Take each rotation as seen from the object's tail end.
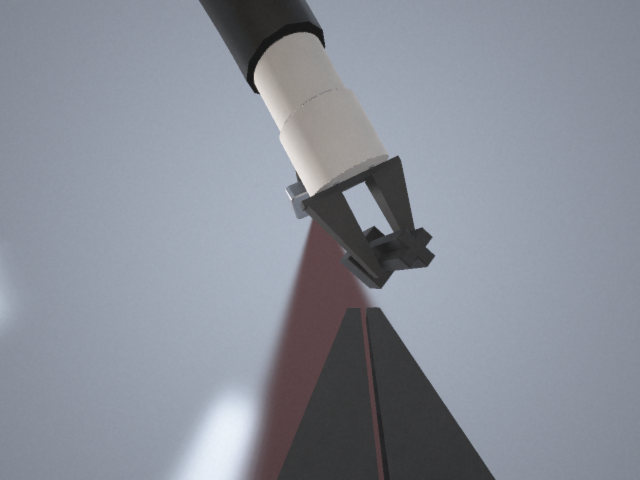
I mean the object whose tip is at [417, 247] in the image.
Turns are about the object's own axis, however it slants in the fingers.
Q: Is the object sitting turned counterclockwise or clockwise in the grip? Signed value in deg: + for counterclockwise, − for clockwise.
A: -21.2
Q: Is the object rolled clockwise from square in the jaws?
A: yes
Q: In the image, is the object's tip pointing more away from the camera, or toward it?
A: toward
